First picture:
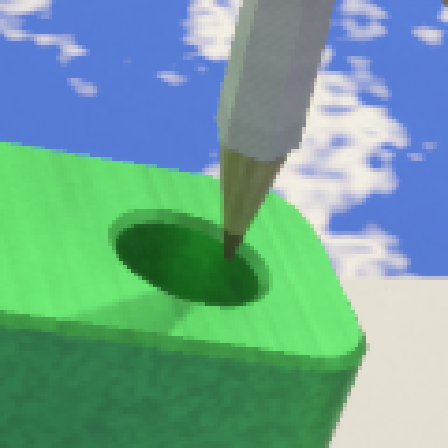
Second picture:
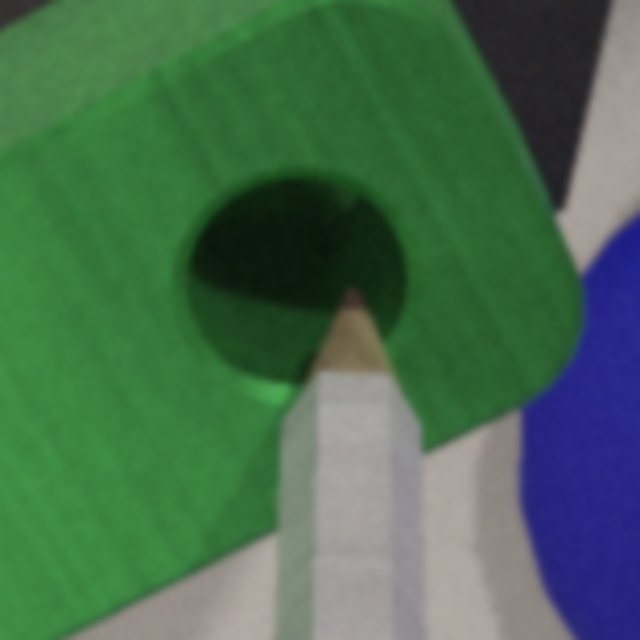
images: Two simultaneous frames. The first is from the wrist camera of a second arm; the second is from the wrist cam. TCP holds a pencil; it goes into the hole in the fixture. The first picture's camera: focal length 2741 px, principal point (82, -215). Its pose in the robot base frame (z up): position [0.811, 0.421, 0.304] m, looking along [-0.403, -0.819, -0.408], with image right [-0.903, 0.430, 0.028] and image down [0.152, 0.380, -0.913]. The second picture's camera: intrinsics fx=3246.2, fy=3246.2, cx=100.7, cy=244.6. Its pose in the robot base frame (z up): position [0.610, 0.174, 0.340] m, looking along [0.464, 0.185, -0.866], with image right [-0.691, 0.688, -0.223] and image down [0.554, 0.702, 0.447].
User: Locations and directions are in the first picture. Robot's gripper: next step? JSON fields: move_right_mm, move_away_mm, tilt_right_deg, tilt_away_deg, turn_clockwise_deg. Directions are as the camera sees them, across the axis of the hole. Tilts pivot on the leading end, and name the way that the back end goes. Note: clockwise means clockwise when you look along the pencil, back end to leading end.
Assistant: {"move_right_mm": -3.5, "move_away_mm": 0.3, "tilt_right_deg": 6, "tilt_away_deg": 10, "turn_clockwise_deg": 0}

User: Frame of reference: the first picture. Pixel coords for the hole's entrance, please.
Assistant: (190, 256)

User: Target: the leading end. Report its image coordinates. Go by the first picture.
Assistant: (228, 257)

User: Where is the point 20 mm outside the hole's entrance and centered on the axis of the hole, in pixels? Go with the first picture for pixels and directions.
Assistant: (253, 80)

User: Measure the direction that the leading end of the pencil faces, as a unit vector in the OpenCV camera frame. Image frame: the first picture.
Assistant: [-0.15, 0.85, 0.50]

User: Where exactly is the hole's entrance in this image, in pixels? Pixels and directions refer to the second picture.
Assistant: (297, 287)

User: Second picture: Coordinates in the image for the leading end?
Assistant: (353, 295)

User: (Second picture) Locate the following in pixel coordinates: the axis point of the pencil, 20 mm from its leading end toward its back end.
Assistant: (351, 468)

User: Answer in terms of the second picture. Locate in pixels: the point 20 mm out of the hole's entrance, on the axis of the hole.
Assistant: (319, 403)

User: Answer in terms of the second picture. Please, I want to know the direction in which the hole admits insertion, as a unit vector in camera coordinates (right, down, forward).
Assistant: [-0.01, -0.34, 0.94]

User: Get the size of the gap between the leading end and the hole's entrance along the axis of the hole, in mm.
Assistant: 2 mm

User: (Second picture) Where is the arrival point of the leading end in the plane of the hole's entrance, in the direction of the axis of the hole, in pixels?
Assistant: (351, 286)

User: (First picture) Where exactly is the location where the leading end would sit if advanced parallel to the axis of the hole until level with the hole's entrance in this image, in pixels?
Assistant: (223, 270)

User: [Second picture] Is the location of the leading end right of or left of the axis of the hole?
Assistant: right

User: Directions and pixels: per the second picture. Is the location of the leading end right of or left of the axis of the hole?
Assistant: right
